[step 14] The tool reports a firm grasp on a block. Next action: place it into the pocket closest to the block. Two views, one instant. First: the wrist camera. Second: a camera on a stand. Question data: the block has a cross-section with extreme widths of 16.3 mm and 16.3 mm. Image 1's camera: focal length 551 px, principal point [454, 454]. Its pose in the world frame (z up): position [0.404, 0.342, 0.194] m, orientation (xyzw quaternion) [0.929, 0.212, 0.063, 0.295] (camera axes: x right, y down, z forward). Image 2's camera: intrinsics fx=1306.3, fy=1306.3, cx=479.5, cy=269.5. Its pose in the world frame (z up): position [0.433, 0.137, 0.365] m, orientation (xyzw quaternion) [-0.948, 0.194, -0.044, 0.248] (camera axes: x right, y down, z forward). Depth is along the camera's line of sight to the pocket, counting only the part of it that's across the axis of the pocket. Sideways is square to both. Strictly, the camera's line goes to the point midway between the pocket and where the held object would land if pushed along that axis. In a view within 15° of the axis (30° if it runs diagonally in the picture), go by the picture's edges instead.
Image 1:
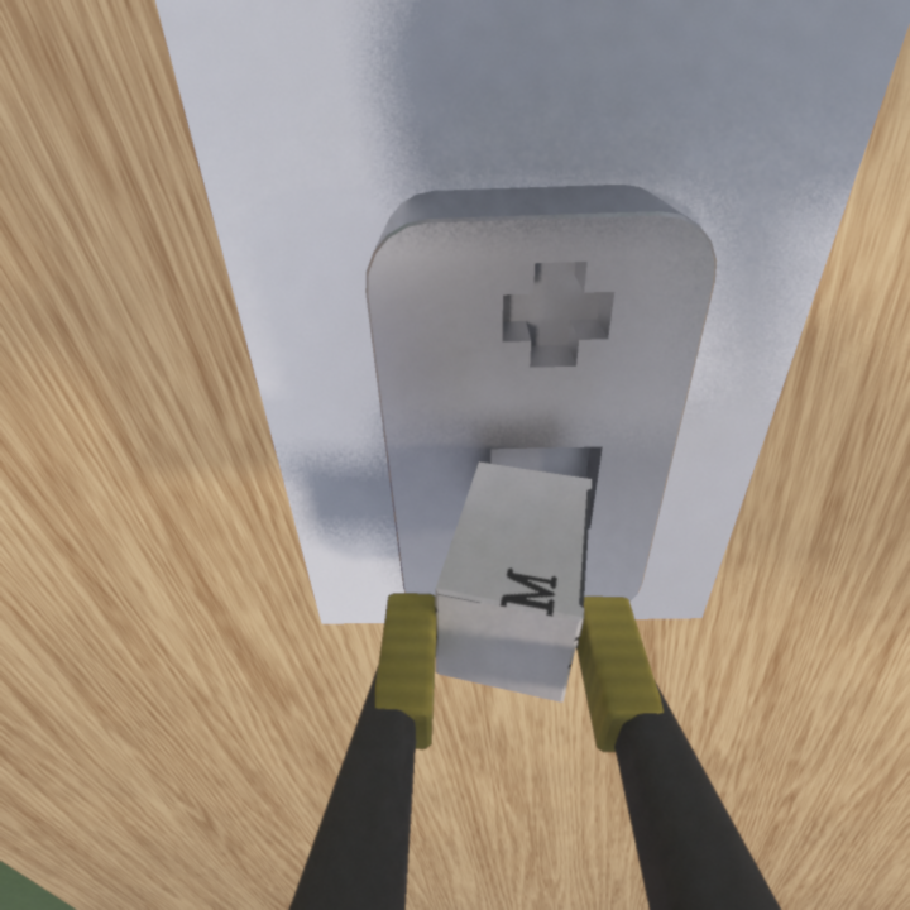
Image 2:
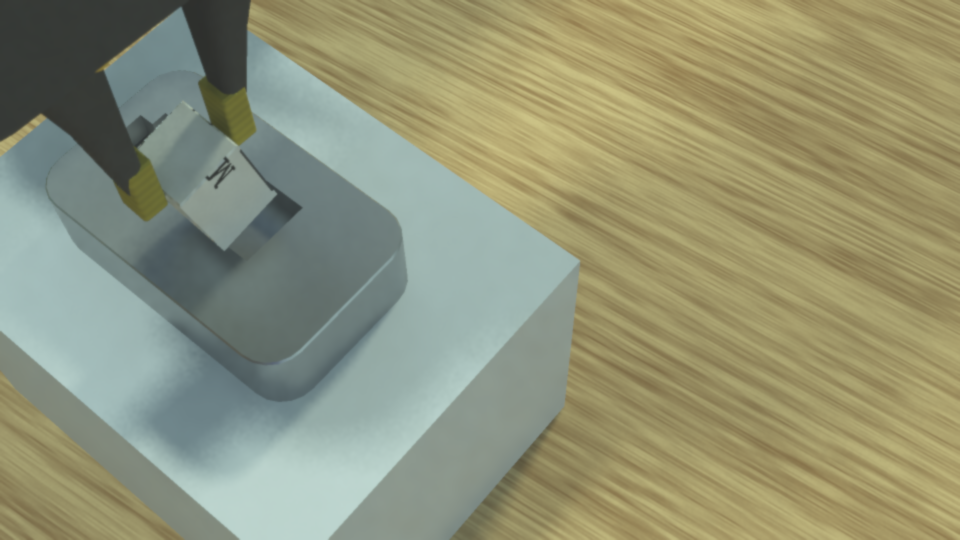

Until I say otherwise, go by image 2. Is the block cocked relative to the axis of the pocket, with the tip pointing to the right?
yes
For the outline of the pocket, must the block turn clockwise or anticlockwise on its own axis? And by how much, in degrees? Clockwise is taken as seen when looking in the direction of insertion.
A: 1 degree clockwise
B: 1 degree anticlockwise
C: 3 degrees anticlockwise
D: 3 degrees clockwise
C
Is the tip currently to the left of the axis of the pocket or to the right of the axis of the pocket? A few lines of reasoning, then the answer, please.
Tip at [225, 200], pocket at [246, 212]
Gap along the axis ≈ 6.8 mm
Pushed straight in, it lands at [231, 217]
Its miss has a component of 16.3 px to the left
Scale that way ≈ 4.65 px/mm
Offset = 16.3 / 4.65 = 3.5 mm
Answer: left
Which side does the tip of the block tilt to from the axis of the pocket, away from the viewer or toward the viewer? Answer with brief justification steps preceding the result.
Tip at [225, 200]
20 mm back along its center line: [191, 163]
If it were straight, that would be at [207, 147]
The difference has a component of 9.0 px toward the viewer
At about 4.09 px/mm, that's 9.0 / 4.09 = 2.2 mm
Its back end leans asin(2.2 / 20) = 6° that way, so its tip points away from the viewer
Answer: away
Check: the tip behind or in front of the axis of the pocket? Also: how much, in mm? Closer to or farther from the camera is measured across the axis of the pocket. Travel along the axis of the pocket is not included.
in front, 0.1 mm
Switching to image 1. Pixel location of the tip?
[529, 511]
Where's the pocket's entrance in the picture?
[543, 491]
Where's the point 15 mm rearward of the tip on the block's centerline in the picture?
[515, 584]
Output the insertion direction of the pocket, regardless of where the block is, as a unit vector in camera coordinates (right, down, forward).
[0.01, -0.58, 0.82]
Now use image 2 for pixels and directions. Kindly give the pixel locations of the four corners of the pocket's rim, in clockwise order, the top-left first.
[189, 217], [246, 165], [303, 207], [246, 261]
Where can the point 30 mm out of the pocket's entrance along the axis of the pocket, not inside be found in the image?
[221, 132]
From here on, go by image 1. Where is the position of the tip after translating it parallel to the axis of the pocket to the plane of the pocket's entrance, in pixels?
[525, 483]
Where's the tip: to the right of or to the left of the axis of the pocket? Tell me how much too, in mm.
left, 2.7 mm
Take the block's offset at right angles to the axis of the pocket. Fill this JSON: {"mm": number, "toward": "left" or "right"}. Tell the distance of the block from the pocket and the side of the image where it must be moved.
{"mm": 2.7, "toward": "right"}
